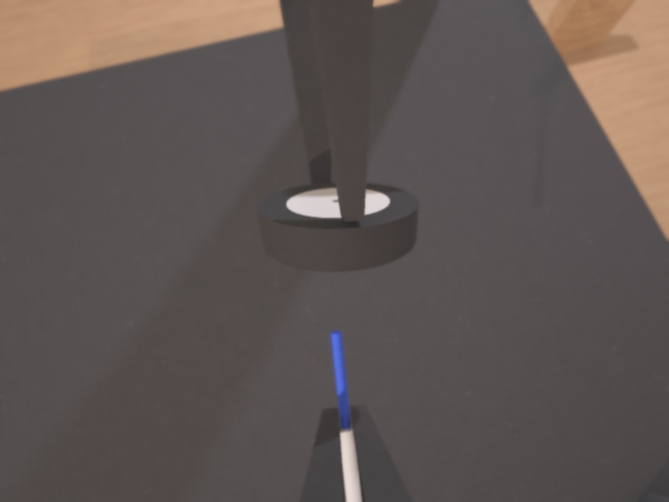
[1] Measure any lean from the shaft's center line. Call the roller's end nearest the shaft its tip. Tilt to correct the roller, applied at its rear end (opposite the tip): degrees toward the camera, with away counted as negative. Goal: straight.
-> -18°

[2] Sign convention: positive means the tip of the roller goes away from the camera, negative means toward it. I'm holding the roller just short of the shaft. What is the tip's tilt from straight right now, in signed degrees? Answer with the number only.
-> 18

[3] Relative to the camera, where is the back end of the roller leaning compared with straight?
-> Toward the camera

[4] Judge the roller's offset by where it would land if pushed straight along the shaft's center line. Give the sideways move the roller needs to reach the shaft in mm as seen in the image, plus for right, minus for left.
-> -4.6 mm

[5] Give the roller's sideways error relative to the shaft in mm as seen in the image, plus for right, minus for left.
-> +4.6 mm

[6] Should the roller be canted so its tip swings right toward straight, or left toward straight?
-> Right

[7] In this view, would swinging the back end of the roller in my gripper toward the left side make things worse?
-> No
